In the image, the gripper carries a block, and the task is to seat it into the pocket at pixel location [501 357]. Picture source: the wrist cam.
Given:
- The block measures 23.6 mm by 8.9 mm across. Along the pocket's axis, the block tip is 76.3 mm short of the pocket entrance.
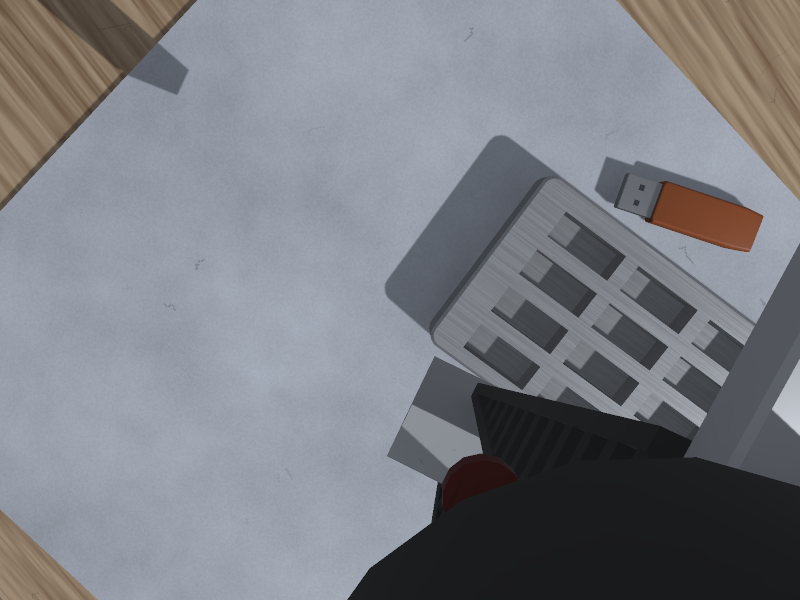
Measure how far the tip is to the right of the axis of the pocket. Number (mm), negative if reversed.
-16.6

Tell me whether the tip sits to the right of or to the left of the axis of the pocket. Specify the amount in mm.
16.6 mm left

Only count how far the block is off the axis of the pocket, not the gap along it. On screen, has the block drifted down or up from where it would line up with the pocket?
Up

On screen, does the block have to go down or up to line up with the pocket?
Down

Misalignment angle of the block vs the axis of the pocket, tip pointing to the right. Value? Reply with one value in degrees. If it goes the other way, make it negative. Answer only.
6

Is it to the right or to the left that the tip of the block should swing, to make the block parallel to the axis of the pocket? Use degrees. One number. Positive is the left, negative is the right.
6

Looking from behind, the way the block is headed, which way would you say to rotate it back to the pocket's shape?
Clockwise.

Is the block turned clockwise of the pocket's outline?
No.

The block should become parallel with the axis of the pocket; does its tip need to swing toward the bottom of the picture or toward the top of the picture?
up
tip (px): [472, 396]
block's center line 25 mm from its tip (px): [471, 419]
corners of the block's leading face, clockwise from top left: [434, 356], [528, 402], [511, 436], [417, 390]
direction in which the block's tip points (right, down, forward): [0.11, -0.05, 0.99]
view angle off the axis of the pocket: 14°
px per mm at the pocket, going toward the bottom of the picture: 3.0
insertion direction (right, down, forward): [0.01, -0.12, 0.99]
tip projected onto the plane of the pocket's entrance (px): [451, 337]
